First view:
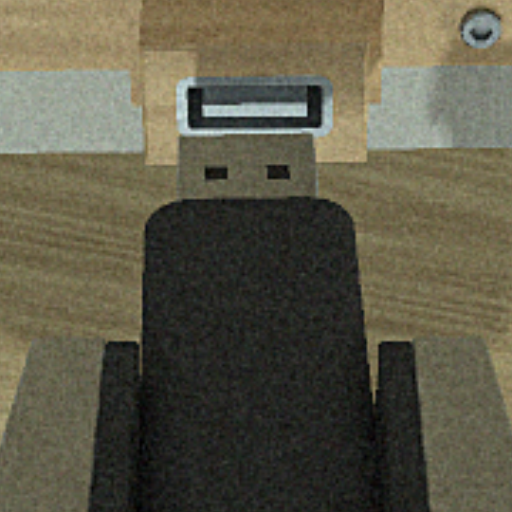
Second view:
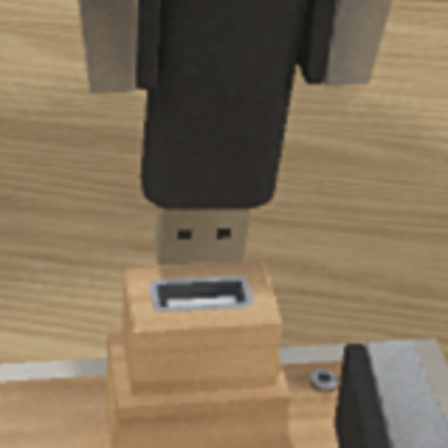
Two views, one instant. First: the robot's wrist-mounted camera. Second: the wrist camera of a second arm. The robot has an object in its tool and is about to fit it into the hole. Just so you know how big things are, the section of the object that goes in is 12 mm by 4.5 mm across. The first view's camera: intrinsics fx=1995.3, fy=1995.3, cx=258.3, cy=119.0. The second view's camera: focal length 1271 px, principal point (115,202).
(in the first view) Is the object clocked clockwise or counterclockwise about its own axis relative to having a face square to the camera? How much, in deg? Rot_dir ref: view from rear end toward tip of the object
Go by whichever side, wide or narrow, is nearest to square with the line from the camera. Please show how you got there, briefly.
Across its tip, its midline runs from (177,153) to (313,151)
Square to the camera, that would run from (177,155) to (313,149)
So it's rolled about 2° clockwise
Answer: 2° clockwise
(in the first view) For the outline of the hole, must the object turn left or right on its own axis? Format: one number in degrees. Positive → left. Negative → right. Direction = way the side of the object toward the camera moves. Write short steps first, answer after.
Across its tip, its midline runs from (177,153) to (313,151)
Matched to the hole, that would run from (177,154) to (313,150)
So it's rolled about 1° right
Answer: 1
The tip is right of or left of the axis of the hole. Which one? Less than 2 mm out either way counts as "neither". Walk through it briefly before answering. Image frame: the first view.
Tip at (245,152), hole at (254,107)
Gap along the axis ≈ 7.3 mm
Pushed straight in, it lands at (246,106)
Its miss has a component of 8.7 px left
Scale that way ≈ 10.95 px/mm
Offset = 8.7 / 10.95 = 0.8 mm
Answer: neither
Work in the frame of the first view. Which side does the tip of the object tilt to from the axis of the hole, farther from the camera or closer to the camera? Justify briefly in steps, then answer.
Tip at (245,152)
30 mm back along its center line: (255,394)
If it were straight, that would be at (243,381)
The difference has a component of 13.0 px farther from the camera
At about 9.83 px/mm, that's 13.0 / 9.83 = 1.3 mm
Its rear end leans asin(1.3 / 30) = 2° that way, so its tip points closer to the camera
Answer: Closer
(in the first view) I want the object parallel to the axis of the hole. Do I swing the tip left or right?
Right
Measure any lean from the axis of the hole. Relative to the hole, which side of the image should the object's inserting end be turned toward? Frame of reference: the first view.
Right
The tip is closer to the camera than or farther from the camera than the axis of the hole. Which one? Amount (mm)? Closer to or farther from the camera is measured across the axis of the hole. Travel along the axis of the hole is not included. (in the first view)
0.1 mm closer
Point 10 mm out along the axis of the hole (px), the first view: (254,171)
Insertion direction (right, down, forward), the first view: [0.00, -0.57, 0.82]
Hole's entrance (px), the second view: (201,293)
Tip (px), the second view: (198,254)
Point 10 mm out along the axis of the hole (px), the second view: (205,238)
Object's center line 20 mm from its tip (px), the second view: (212,138)
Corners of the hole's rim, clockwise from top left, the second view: (155,284), (241,280), (247,302), (160,307)
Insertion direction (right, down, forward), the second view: [-0.02, 0.79, 0.61]
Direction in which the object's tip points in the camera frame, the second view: [-0.05, 0.76, 0.64]
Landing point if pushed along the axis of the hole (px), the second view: (195,293)
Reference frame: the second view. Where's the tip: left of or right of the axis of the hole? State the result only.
Left
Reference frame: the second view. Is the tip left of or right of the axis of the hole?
Left
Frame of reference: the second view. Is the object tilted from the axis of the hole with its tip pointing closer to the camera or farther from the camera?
Farther
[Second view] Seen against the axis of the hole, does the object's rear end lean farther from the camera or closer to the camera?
Closer
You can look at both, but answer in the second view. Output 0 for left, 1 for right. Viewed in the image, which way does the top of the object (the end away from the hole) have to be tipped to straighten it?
0
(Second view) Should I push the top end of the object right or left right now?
Left
